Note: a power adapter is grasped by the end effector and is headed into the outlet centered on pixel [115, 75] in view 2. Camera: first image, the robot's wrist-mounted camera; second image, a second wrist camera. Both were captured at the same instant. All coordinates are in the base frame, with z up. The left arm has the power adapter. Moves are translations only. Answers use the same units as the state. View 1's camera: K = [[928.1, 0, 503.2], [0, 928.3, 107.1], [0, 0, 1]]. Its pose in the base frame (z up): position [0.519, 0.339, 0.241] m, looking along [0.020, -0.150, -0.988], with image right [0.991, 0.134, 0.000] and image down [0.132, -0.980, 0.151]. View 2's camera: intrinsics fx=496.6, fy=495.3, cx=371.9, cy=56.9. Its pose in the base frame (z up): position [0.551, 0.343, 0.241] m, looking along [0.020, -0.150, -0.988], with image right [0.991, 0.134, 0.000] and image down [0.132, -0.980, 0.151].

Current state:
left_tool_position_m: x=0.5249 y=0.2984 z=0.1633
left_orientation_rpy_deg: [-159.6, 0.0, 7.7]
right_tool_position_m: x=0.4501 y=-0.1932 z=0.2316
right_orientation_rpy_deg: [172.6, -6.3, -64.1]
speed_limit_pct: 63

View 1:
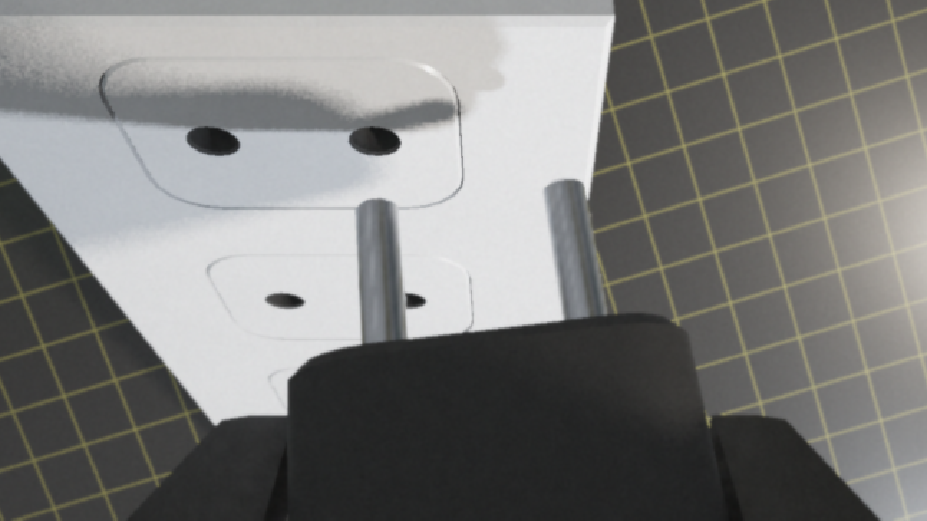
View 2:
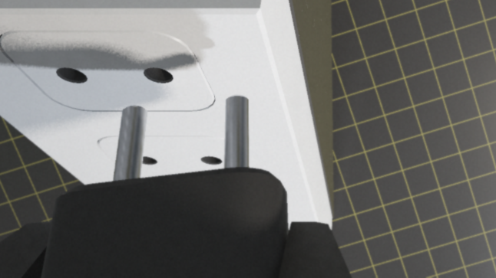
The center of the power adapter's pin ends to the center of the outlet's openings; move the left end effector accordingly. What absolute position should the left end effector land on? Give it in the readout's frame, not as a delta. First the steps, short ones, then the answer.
Now at x=0.5249 y=0.2984 z=0.1633
Move by x=-0.0213 y=-0.0004 z=-0.0154
x: 0.5249 - 0.0213 = 0.5036
y: 0.2984 - 0.0004 = 0.2980
z: 0.1633 - 0.0154 = 0.1479
=> x=0.5036 y=0.2980 z=0.1479
